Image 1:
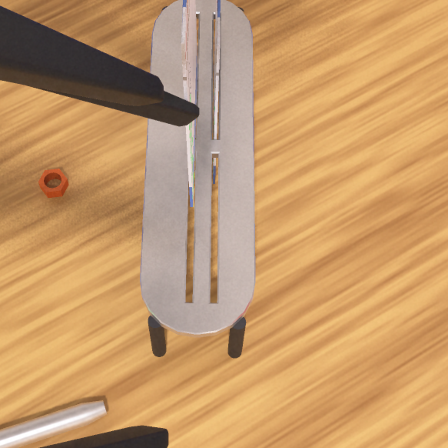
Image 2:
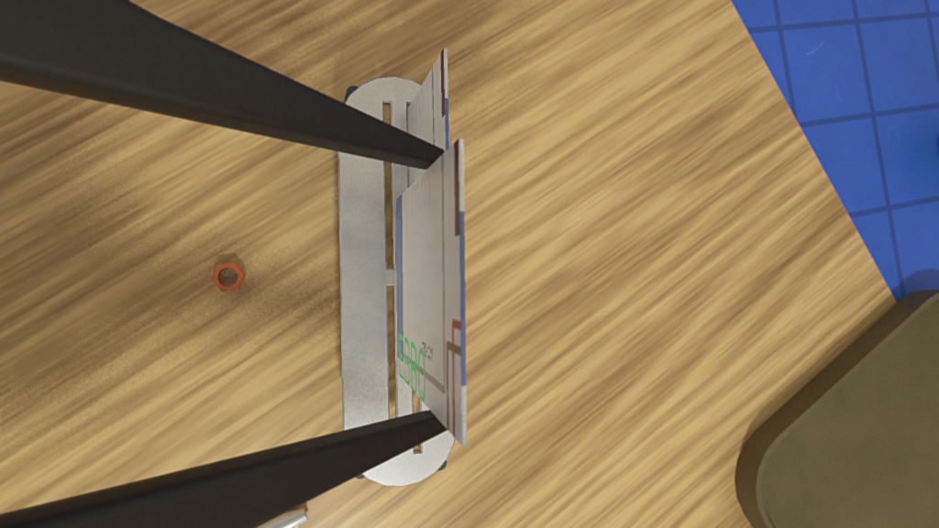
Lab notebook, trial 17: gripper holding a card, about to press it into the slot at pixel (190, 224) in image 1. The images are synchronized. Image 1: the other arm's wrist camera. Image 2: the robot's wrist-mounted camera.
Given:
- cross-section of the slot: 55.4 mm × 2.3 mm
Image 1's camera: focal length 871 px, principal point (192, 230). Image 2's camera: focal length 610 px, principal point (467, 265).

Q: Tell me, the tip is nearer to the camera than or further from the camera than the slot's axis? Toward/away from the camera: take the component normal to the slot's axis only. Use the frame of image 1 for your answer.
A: further

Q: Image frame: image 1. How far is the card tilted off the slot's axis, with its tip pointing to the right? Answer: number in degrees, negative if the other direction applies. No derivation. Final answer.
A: +1

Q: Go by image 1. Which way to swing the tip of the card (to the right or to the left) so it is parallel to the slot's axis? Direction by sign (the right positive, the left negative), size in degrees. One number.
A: -1

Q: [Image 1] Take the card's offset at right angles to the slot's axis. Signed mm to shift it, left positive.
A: 1.5 mm

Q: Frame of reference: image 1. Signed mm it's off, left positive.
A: -1.5 mm

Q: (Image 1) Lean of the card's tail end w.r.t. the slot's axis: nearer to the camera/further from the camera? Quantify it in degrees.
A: nearer, 1°

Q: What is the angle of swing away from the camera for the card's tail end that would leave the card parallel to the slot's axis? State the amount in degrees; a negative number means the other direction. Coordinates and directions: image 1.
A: +1

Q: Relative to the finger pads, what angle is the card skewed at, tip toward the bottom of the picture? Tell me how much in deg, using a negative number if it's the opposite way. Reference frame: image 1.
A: -1
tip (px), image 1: (194, 135)
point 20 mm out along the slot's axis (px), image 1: (190, 196)
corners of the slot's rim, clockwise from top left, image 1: (189, 152), (195, 152), (192, 301), (185, 301)
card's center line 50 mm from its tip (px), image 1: (190, 43)
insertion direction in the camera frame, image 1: [0.01, 0.43, 0.90]
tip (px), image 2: (397, 286)
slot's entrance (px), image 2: (392, 369)
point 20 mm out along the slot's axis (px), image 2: (401, 378)
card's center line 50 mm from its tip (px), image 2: (426, 288)
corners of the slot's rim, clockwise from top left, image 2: (387, 286), (394, 285), (397, 453), (390, 454)
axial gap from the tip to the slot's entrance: 11.6 mm
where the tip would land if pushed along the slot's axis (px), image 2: (392, 286)
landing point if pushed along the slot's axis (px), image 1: (194, 153)
